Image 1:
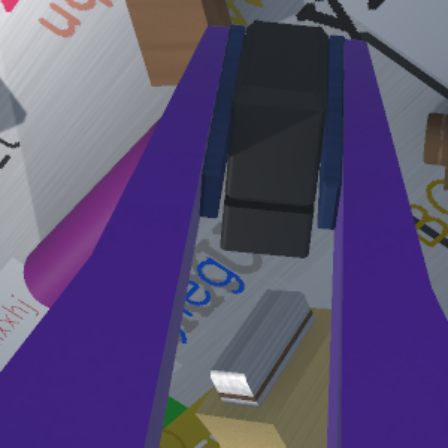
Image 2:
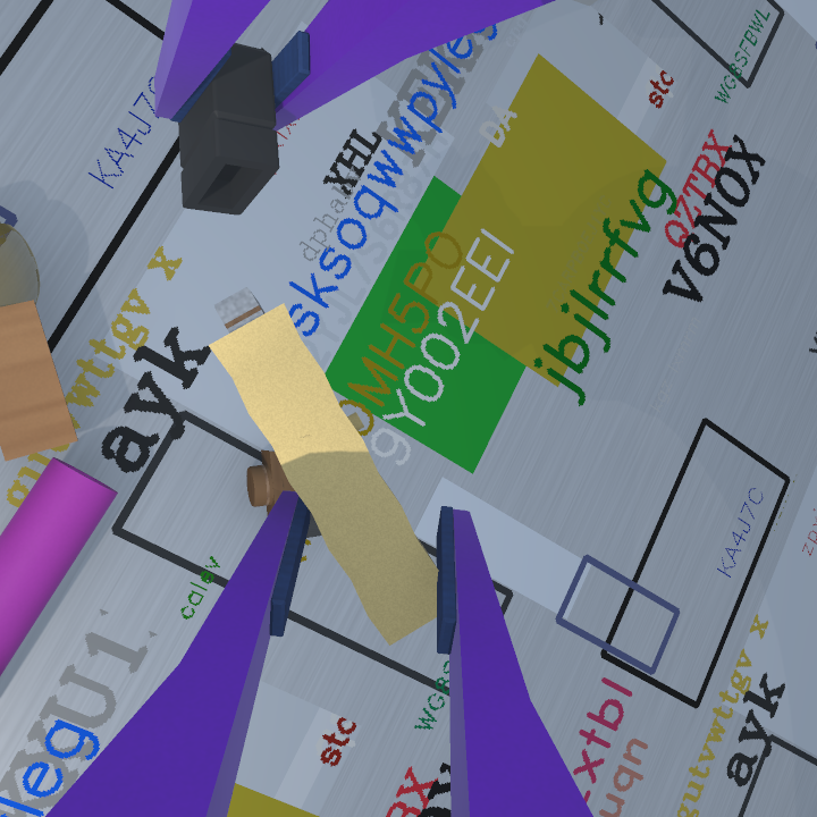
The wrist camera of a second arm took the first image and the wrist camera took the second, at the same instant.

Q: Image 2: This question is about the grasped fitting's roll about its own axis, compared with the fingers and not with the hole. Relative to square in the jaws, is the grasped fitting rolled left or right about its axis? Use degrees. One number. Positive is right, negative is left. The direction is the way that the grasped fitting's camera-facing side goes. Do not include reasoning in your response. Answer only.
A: 5
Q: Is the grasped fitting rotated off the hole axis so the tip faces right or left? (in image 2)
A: Left
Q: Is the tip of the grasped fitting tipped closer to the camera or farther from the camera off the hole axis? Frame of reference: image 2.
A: Closer
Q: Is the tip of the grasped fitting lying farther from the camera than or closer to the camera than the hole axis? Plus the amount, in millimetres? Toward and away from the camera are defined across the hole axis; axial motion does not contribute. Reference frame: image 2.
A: 0 mm
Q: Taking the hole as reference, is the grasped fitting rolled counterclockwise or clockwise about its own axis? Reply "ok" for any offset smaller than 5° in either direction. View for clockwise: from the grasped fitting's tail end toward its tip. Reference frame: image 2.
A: Counterclockwise
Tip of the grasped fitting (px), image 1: (256,329)
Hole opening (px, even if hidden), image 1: (269,204)
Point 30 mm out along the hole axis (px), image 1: (251,370)
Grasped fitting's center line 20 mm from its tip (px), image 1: (305,430)
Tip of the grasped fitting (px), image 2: (235,301)
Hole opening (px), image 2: (229,187)
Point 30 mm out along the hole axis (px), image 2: (238,341)
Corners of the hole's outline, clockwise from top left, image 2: (225,164), (263,170), (232,209), (197,204)
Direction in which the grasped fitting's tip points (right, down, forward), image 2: [-0.50, -0.87, -0.06]
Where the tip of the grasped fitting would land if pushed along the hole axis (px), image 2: (229,188)
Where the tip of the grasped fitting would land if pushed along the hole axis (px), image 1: (269,203)
